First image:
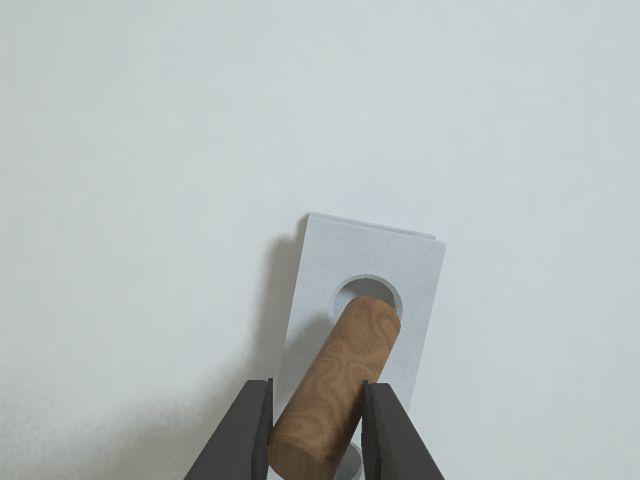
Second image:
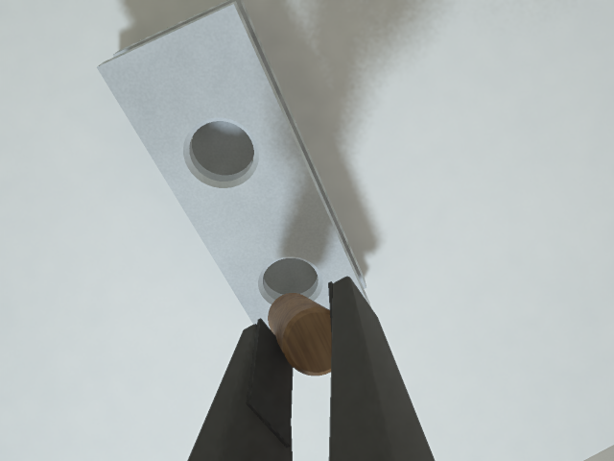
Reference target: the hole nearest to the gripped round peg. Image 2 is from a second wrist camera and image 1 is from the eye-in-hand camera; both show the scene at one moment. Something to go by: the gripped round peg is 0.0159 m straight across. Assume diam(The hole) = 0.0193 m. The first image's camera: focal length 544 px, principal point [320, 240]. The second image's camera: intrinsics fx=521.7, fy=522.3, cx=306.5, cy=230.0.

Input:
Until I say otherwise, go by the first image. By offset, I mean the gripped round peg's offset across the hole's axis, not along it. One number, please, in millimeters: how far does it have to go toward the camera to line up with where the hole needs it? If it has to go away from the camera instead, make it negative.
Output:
-1.9 mm
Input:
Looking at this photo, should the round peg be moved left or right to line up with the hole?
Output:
It should be moved left.
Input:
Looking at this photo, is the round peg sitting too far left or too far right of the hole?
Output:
It's sitting too far right.
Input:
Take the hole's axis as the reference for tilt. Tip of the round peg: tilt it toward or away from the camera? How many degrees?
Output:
Away, 17°
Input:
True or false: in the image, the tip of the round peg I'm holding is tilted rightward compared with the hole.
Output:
True
